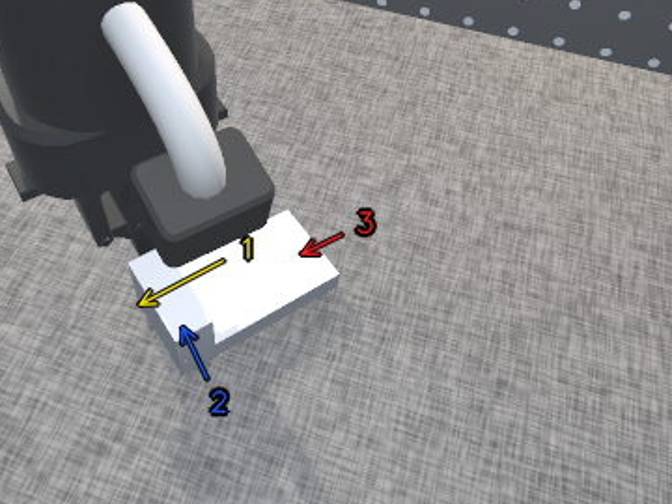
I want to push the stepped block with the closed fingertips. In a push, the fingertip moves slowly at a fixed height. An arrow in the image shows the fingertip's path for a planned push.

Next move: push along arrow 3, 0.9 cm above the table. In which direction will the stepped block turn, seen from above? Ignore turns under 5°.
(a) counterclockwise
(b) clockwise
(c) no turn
c
